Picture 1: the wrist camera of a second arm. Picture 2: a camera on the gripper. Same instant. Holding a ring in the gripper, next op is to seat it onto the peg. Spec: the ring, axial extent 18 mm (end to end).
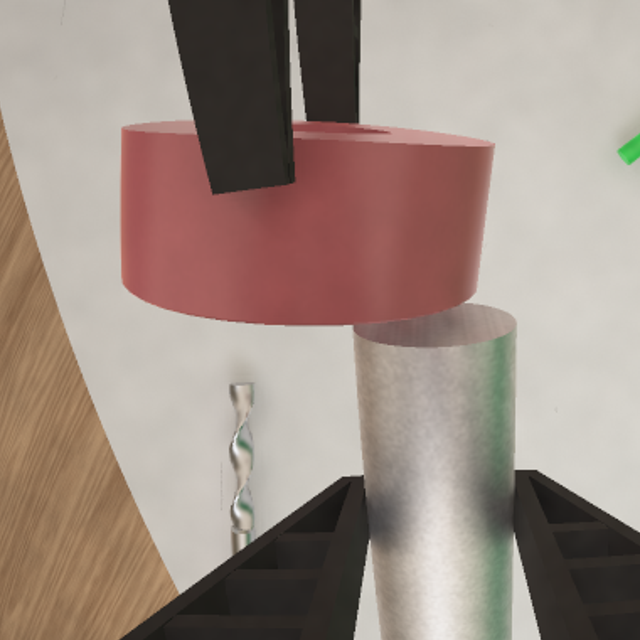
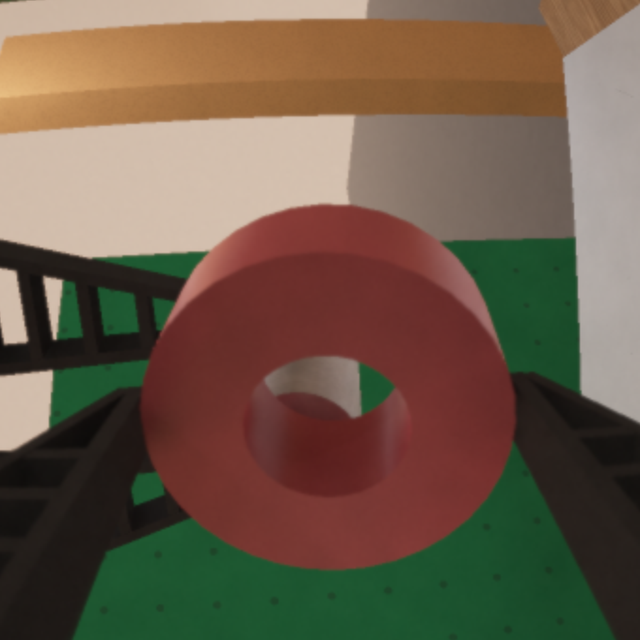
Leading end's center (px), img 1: (299, 271)
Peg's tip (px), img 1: (434, 322)
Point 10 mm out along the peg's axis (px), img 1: (432, 237)
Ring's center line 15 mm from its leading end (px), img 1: (307, 149)
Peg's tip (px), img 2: (299, 450)
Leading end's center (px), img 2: (331, 359)
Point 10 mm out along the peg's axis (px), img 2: (295, 483)
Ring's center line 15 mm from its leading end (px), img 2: (327, 418)
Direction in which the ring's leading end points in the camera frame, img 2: [-0.03, -0.44, 0.90]
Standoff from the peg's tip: 6 mm
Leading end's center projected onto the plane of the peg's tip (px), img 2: (331, 345)
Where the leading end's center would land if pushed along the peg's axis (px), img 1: (303, 314)
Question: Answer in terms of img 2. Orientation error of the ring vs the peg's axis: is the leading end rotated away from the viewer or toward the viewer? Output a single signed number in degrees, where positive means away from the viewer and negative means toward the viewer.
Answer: -7.0
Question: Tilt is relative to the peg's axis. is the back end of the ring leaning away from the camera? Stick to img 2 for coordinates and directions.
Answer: yes
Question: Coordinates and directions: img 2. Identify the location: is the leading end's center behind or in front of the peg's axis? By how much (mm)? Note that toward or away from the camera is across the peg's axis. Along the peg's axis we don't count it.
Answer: In front, 17 mm
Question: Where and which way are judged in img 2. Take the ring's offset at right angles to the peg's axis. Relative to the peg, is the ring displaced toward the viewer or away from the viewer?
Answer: Toward the viewer
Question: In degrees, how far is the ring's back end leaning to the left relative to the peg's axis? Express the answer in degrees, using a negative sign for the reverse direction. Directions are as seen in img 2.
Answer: 0.4
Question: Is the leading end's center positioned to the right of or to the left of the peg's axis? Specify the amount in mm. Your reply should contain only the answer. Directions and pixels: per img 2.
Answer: Right, 4 mm
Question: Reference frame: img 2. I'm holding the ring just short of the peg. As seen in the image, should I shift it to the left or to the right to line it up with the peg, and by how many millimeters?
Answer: To the left, 4 mm
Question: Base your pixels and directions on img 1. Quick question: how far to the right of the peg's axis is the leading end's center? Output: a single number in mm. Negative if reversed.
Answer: -16
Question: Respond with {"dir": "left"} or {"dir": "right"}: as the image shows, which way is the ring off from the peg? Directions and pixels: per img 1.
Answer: {"dir": "left"}
